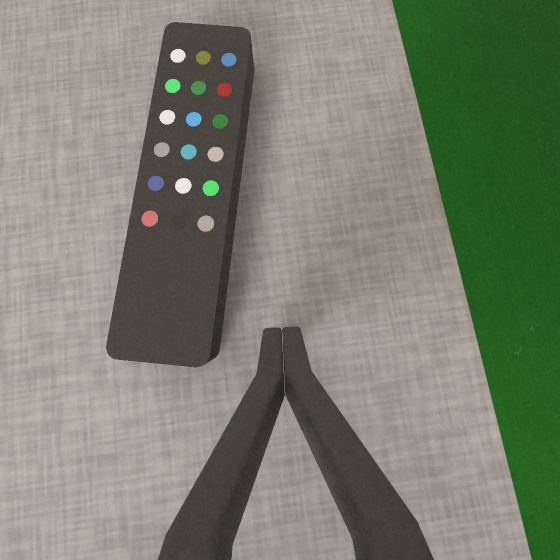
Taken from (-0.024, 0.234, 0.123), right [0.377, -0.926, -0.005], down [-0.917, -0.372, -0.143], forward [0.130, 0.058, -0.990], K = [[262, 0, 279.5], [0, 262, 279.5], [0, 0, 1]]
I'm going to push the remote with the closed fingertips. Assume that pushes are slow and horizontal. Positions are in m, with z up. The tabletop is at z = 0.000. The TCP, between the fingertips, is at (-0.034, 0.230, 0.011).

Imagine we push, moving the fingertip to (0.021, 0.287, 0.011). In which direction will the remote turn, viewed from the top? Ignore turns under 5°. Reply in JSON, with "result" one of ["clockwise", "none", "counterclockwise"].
{"result": "none"}

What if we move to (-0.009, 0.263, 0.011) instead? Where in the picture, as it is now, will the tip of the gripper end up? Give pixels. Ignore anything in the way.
(233, 259)

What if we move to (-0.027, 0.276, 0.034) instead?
(163, 277)

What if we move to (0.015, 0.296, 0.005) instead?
(191, 190)

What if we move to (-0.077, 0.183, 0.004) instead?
(347, 484)
